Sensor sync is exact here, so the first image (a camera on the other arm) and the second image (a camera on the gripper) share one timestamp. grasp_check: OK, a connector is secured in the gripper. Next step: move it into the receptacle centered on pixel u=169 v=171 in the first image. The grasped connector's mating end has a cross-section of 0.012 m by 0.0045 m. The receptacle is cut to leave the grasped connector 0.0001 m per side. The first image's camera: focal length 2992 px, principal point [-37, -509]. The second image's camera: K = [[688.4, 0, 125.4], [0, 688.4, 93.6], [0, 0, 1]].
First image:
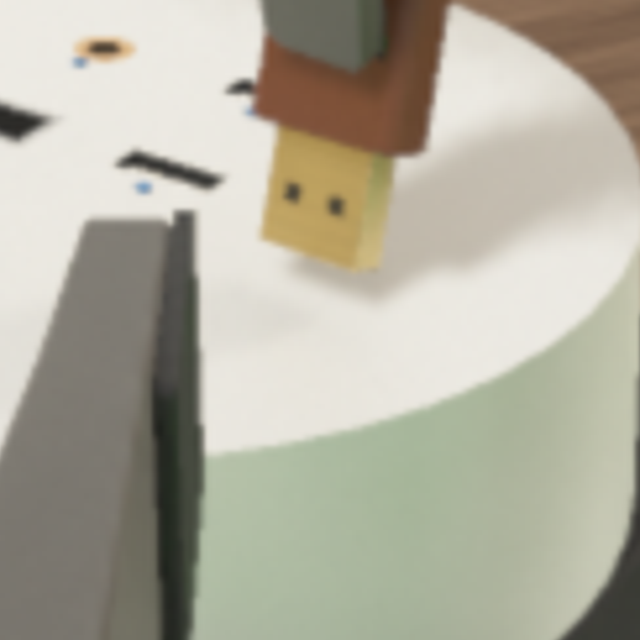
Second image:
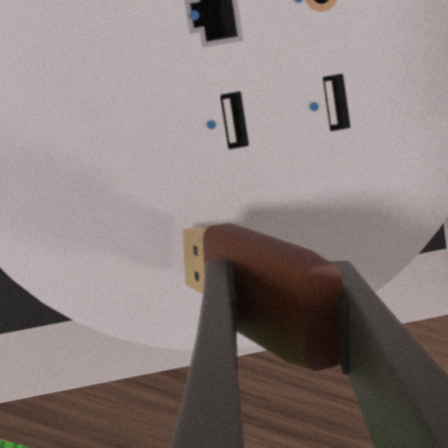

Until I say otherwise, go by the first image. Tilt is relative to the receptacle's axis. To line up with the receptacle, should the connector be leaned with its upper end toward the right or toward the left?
Its upper end should be leaned toward the left.
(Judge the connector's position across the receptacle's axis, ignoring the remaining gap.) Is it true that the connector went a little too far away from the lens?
No
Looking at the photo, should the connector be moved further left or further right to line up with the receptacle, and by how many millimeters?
Further left, 15.5 mm
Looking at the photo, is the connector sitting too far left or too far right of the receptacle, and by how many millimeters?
Too far right, 15.5 mm
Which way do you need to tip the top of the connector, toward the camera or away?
toward
